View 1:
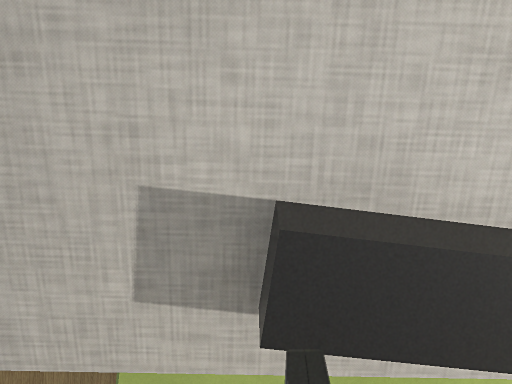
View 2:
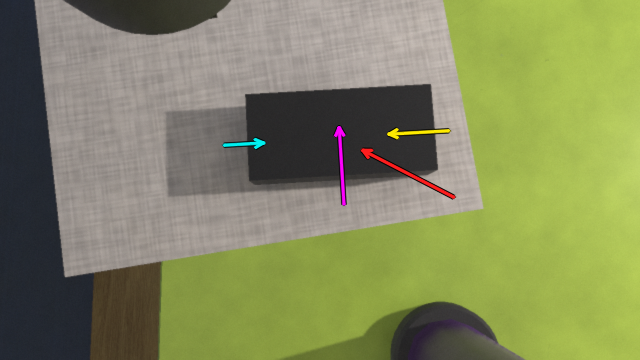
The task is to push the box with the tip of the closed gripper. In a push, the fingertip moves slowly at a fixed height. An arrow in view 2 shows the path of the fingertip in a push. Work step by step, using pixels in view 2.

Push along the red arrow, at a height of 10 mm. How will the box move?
Center of mass: (339, 136)
Path: (453, 197) to (362, 150)
The line of the push goes through the center of mass.
The fingertip meets that side 59° from head-on, so it slides along it, and the force ends up right of the center of mass.
That turns it counterclockwise.
Answer: It slides, and turns counterclockwise by about 15° (seen from above).
